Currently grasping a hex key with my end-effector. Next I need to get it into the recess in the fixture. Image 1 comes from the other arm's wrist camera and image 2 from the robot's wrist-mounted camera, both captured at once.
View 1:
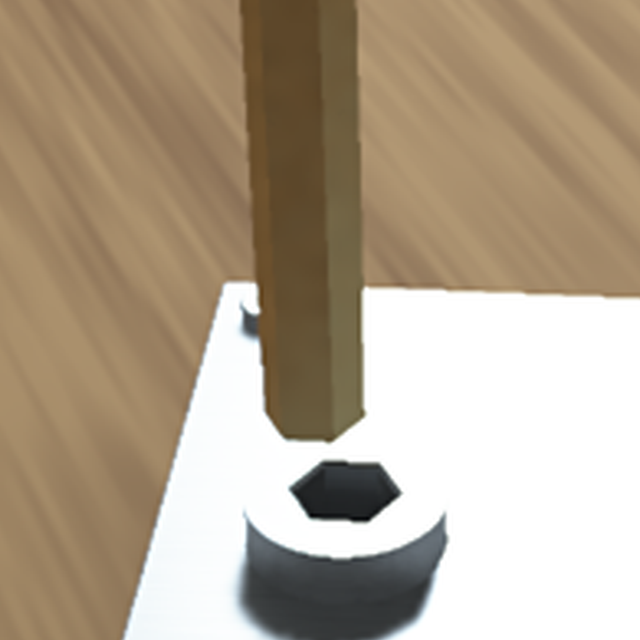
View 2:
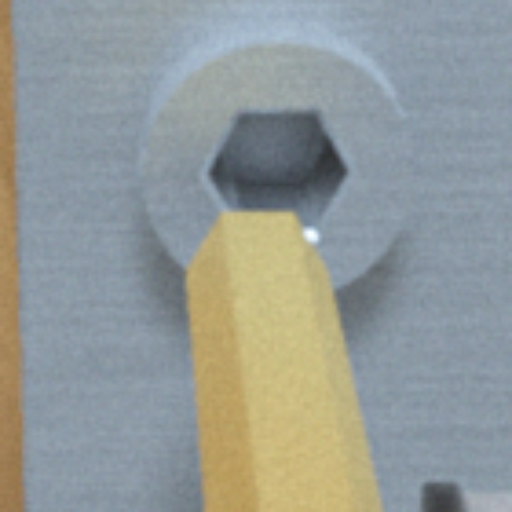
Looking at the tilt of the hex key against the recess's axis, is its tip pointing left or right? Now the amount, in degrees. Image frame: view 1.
0 degrees

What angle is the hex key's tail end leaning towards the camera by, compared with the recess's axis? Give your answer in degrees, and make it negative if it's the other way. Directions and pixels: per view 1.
0

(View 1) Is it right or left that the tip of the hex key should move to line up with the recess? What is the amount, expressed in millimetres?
Right, 2 mm

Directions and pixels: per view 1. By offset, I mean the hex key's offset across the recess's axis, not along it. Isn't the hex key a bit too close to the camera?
Yes

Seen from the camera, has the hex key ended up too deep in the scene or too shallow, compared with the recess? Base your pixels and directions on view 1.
Too shallow

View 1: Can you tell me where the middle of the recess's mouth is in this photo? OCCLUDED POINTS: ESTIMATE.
(345,490)

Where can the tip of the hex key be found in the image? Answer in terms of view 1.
(314,420)

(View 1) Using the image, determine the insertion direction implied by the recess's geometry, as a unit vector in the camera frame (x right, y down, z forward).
[0.04, 0.75, 0.66]

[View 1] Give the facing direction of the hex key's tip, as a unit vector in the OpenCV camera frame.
[0.04, 0.75, 0.66]

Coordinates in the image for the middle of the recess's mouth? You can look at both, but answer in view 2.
(278,174)

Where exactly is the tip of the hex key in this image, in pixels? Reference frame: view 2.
(256,267)

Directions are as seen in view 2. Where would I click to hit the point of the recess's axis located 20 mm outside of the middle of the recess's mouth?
(300,285)

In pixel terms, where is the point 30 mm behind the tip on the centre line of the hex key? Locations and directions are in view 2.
(288,477)

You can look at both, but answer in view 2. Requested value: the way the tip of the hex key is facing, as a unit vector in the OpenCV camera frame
[0.00, -0.27, 0.96]

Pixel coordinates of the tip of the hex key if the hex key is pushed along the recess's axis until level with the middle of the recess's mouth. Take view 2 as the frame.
(248,218)

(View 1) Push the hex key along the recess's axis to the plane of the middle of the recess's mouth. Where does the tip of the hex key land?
(318,511)

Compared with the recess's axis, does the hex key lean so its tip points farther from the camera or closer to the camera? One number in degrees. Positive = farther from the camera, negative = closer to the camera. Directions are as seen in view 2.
0
